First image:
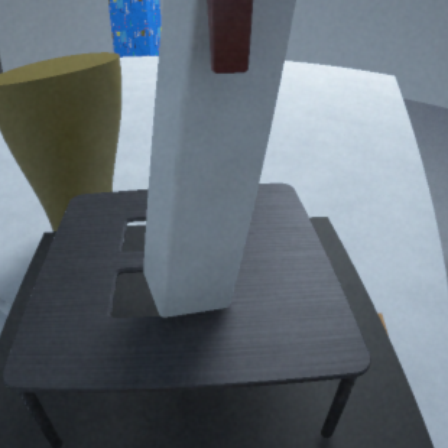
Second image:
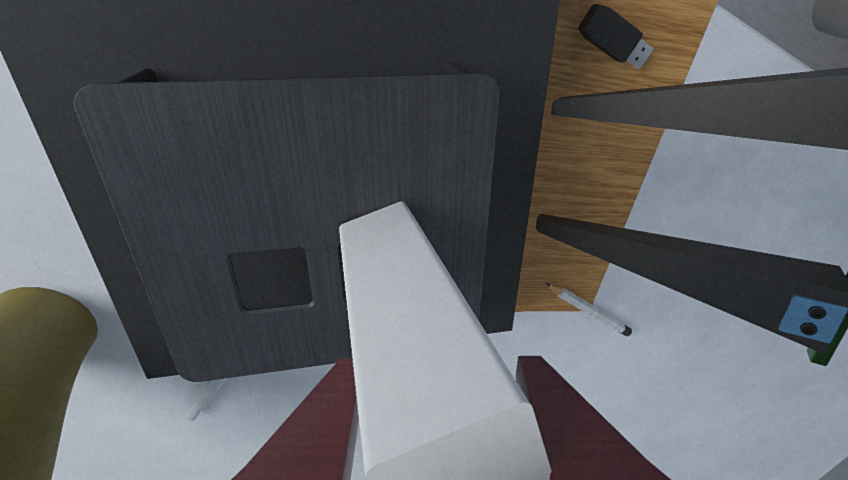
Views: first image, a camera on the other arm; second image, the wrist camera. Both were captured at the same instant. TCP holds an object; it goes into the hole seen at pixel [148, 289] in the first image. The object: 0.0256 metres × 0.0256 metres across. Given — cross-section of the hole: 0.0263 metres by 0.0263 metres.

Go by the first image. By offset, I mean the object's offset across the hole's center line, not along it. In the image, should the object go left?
Yes
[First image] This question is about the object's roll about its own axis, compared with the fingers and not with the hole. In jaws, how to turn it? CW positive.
+17.6°
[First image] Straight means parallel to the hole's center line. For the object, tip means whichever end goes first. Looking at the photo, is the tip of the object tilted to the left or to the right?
To the left.
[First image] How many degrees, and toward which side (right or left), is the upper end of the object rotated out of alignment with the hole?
9.1° to the right
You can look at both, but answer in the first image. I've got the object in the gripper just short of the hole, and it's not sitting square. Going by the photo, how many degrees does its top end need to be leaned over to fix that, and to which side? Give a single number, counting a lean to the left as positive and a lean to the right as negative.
9.1°
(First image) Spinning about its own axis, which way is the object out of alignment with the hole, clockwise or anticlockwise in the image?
It's out anticlockwise.
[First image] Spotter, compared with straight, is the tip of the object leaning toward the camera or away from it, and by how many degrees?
Away from the camera, 2.0°
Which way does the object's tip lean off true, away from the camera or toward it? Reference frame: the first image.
Away
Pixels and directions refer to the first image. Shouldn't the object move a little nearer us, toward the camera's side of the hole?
No
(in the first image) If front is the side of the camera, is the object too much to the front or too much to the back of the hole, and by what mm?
Too much to the front, 4 mm.
